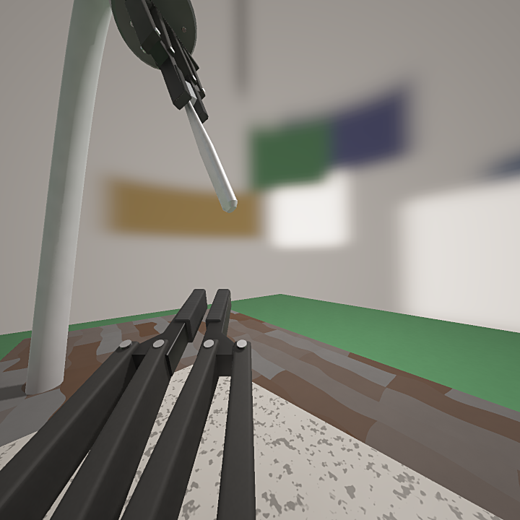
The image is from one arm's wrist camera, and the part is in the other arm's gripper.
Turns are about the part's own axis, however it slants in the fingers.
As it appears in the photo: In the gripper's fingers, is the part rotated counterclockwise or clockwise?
Counterclockwise
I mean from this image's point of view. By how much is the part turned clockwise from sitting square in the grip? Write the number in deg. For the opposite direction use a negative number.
-19
